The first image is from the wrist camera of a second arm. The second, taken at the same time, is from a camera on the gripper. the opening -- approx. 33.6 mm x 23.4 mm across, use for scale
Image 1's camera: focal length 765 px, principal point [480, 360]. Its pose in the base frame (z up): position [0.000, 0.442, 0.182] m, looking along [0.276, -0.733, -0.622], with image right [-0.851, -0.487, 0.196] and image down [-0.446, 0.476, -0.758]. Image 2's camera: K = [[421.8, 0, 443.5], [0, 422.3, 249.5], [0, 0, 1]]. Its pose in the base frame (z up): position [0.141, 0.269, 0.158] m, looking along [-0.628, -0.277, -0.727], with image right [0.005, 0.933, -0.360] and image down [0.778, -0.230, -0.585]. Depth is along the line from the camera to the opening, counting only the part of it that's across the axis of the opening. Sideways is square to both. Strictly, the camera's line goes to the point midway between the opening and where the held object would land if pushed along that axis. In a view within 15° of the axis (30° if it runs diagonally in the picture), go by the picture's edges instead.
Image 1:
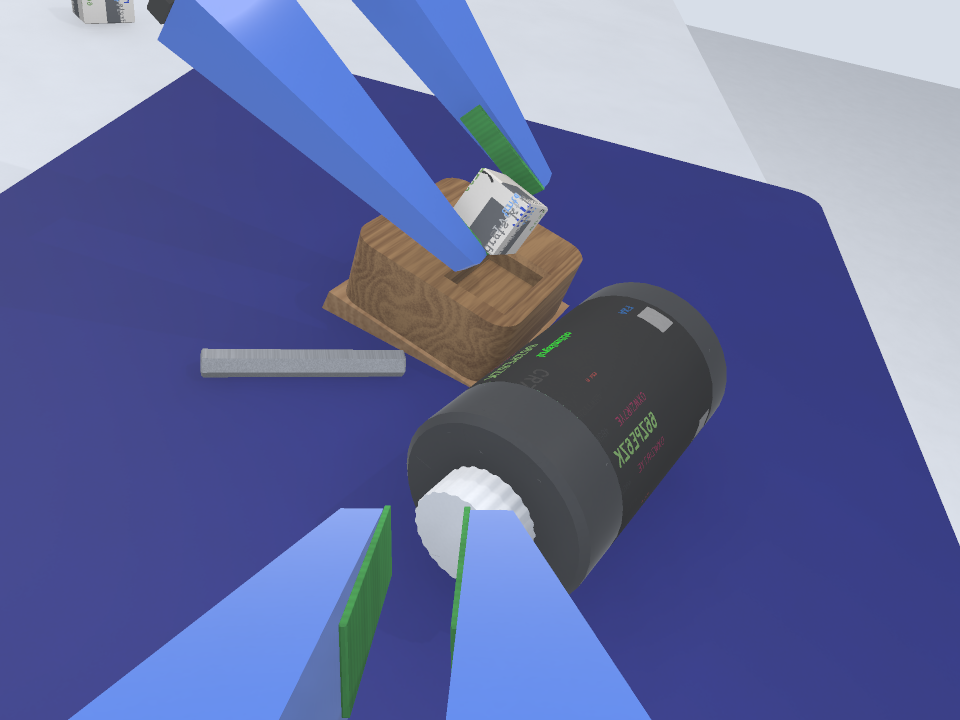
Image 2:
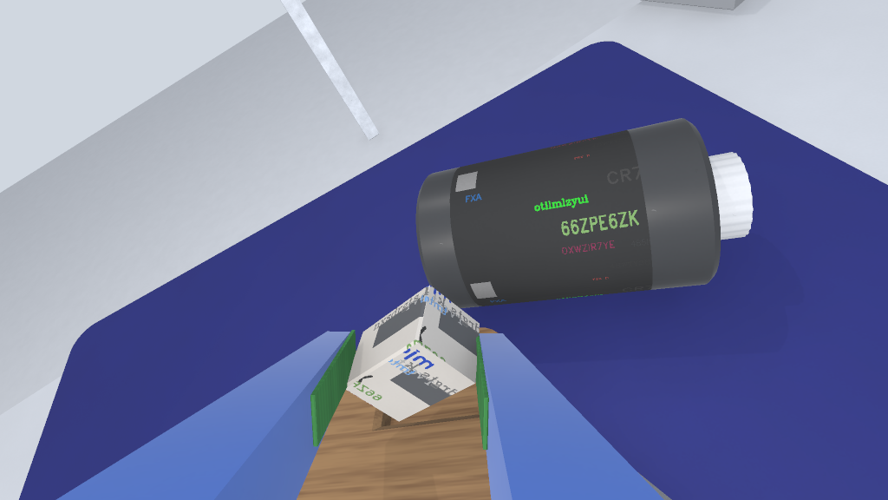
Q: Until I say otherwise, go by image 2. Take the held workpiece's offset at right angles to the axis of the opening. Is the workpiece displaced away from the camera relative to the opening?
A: No
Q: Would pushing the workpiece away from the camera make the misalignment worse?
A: No
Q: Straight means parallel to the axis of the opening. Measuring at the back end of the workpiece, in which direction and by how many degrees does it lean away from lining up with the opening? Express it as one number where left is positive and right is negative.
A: +16°
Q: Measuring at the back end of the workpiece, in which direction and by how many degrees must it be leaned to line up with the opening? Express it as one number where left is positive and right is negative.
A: -16°
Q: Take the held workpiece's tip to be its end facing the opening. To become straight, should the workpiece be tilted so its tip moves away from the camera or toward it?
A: It should be tilted so its tip moves away from the camera.
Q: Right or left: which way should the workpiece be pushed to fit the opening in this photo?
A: It should be pushed to the left.
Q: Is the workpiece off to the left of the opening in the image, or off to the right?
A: It's off to the right.
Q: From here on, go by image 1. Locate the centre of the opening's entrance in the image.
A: [499, 274]
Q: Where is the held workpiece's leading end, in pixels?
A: [481, 237]
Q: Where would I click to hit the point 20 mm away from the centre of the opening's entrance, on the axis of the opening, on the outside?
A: [517, 231]
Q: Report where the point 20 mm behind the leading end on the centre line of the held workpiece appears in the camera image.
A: [516, 190]
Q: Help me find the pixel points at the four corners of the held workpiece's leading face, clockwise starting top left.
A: [447, 219], [473, 222], [512, 254], [490, 255]
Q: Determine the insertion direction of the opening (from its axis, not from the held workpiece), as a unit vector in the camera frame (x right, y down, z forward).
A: [-0.30, 0.70, 0.65]
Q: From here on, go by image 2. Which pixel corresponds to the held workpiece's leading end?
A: [441, 373]
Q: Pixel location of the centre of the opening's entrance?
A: [427, 383]
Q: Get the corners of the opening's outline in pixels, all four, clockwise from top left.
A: [387, 360], [475, 345], [476, 411], [378, 424]
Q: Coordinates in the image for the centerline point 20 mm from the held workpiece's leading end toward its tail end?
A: [387, 337]
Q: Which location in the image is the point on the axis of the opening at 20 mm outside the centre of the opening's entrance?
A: [402, 352]
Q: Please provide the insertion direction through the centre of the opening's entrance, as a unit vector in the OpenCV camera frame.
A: [0.36, 0.68, 0.64]
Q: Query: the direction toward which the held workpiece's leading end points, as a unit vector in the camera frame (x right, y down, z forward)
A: [0.72, 0.60, 0.36]
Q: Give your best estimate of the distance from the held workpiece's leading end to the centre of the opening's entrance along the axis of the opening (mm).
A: 17.7 mm
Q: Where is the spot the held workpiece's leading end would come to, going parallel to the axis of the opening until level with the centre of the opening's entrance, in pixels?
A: [461, 401]
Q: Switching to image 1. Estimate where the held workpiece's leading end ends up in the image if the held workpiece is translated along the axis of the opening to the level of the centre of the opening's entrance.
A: [466, 276]
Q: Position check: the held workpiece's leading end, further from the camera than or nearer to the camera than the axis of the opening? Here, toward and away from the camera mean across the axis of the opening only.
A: Nearer
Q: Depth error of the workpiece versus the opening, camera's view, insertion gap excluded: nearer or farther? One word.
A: nearer
